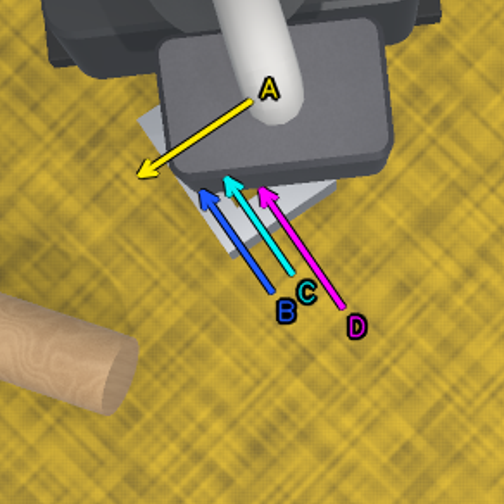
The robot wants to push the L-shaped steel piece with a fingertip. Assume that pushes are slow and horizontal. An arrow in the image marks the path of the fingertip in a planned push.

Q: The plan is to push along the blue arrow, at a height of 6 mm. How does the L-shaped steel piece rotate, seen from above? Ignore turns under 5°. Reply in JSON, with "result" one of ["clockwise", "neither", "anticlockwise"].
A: {"result": "clockwise"}
